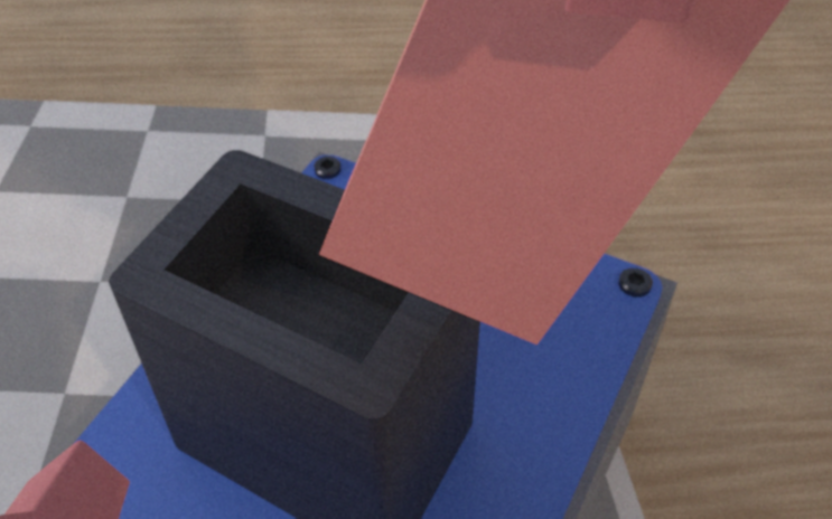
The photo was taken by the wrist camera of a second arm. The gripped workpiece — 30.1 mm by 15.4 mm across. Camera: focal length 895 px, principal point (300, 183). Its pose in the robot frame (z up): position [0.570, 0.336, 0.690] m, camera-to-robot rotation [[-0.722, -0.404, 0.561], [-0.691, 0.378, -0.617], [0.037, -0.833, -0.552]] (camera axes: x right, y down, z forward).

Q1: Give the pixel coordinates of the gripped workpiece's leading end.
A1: (435, 263)

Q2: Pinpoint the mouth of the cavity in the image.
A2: (294, 264)

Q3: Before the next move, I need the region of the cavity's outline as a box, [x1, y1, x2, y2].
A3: [163, 183, 430, 363]

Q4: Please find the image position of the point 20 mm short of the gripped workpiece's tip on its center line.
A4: (495, 154)

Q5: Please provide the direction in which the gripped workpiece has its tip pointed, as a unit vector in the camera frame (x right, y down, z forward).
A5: [-0.27, 0.71, 0.65]

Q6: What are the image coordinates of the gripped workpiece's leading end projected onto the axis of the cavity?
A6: (286, 211)

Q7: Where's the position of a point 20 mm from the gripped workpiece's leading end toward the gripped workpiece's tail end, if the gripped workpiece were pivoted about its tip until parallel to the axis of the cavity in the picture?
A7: (437, 157)

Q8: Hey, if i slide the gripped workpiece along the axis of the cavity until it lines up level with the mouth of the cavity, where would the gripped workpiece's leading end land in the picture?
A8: (434, 316)

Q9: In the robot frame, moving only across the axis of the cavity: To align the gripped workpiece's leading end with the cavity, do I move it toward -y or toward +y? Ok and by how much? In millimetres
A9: 6 mm +y

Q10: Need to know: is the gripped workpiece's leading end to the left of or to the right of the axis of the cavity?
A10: right

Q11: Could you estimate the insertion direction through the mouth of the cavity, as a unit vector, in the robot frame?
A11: [0.05, -0.25, -0.97]

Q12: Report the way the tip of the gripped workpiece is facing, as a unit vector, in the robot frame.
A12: [0.27, 0.05, -0.96]

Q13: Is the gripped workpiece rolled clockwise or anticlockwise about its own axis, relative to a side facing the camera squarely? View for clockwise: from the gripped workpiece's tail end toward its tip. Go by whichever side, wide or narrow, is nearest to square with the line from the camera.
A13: anticlockwise

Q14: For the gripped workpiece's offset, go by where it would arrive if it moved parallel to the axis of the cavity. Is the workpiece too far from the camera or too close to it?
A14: Too close to the camera, by 12 mm.

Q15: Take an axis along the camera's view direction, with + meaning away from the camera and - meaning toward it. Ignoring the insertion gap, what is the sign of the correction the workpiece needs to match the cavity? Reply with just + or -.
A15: +

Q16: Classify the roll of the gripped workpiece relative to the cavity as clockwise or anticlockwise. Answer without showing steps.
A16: anticlockwise

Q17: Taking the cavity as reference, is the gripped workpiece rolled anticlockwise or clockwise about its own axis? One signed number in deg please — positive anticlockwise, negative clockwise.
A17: 16

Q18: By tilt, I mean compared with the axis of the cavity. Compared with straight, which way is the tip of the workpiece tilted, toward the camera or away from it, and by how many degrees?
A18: Toward the camera, 3°
